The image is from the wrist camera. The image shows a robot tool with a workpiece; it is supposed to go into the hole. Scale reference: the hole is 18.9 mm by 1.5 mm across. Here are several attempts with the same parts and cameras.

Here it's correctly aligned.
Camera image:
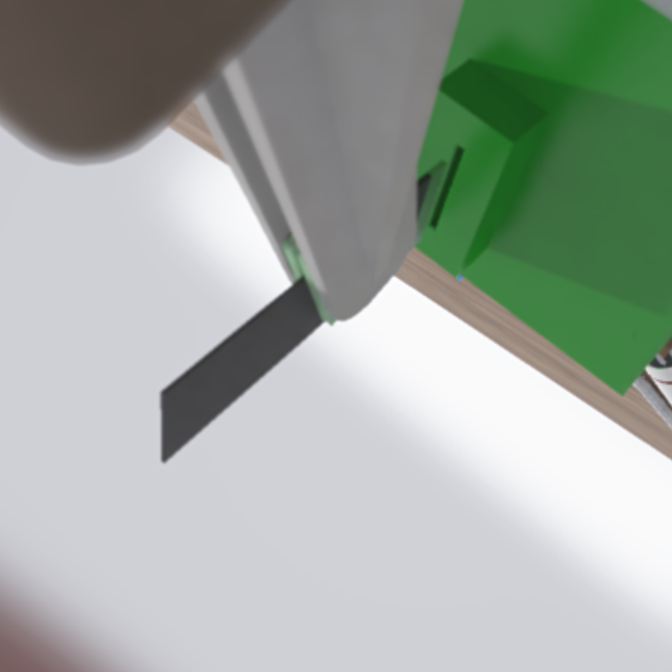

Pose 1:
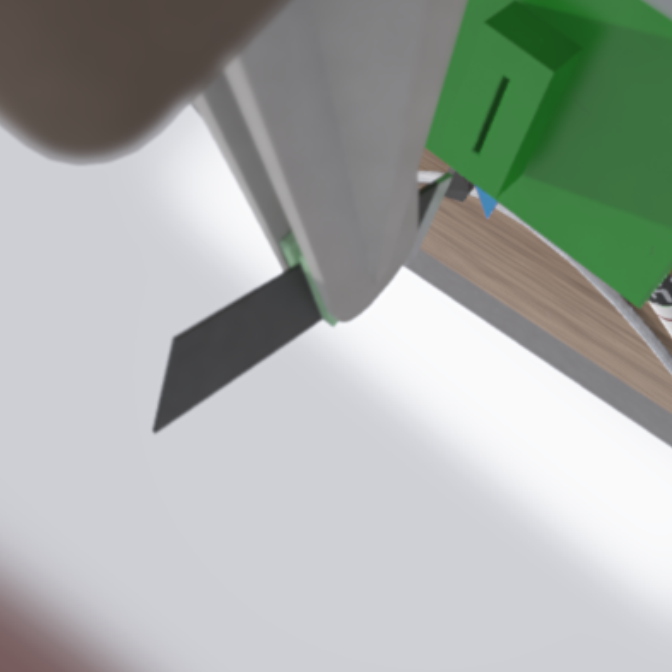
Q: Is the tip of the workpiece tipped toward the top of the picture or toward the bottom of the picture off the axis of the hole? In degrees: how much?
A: 6° down
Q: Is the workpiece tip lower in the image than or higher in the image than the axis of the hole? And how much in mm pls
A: 7 mm lower
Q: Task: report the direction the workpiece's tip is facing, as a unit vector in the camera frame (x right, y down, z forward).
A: [0.56, -0.47, 0.69]
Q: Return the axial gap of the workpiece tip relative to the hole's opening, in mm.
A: 31
